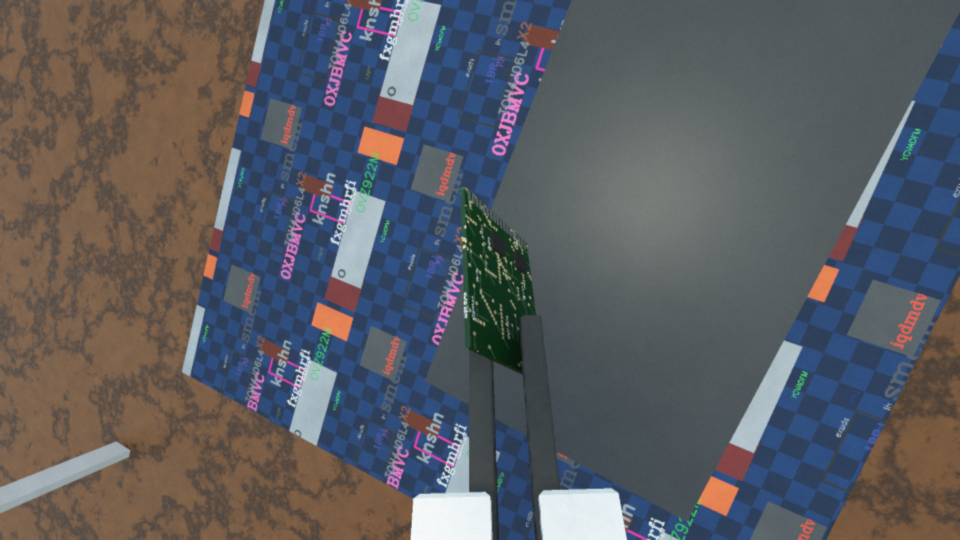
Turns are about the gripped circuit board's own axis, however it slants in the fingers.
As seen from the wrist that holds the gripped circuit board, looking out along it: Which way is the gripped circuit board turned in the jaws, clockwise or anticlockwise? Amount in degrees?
anticlockwise, 31°
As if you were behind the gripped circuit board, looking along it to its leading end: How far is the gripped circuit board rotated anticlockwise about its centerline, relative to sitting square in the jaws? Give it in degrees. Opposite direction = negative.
31
